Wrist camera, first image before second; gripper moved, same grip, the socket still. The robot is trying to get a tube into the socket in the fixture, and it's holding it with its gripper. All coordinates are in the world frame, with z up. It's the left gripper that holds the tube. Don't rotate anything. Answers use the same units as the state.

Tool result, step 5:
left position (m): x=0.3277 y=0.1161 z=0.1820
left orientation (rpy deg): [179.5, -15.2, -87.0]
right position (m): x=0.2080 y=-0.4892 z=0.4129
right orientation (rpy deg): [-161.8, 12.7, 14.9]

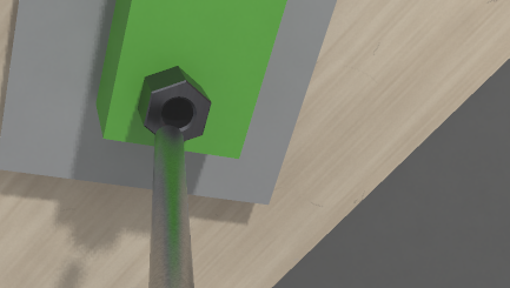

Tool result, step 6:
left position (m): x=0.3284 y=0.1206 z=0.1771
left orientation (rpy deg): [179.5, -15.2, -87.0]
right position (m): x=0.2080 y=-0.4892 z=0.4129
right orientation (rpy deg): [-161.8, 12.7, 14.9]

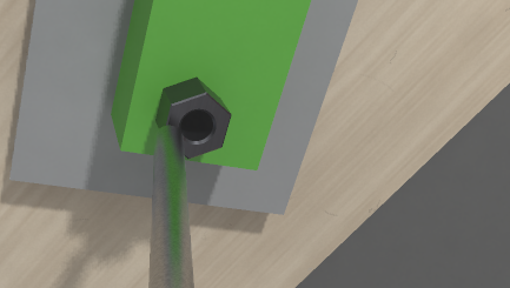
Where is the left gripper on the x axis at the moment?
0.3284
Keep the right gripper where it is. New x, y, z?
x=0.2080 y=-0.4892 z=0.4129
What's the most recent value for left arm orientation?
[179.5, -15.2, -87.0]
